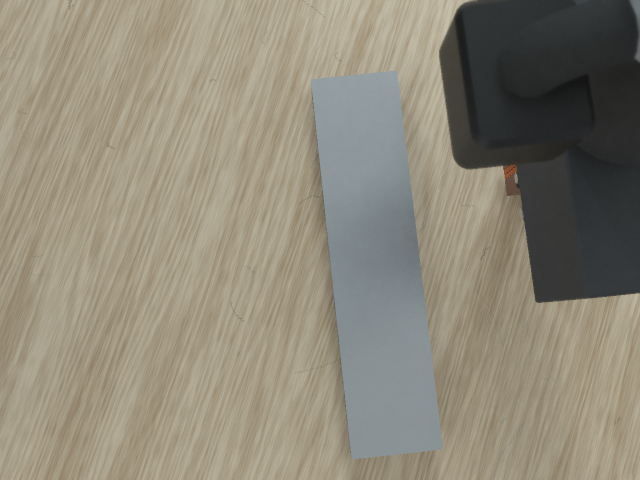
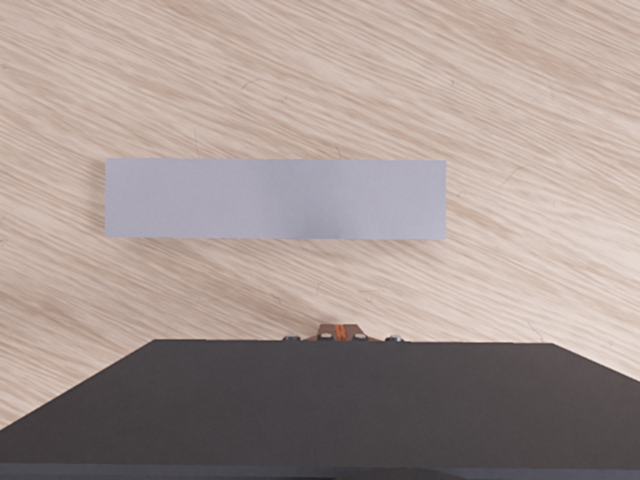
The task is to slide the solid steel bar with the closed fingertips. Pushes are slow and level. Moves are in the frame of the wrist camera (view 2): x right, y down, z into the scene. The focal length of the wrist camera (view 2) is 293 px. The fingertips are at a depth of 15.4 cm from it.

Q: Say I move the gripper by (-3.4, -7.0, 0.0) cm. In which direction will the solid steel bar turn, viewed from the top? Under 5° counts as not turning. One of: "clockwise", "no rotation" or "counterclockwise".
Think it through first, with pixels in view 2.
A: The push goes from (338, 334) to (273, 201).
In view 2, it goes mostly up.
The center of mass is at (277, 200).
The push's line passes through the center of mass.
Pushing up, through the center of mass, slides it with almost no turn.
Answer: no rotation
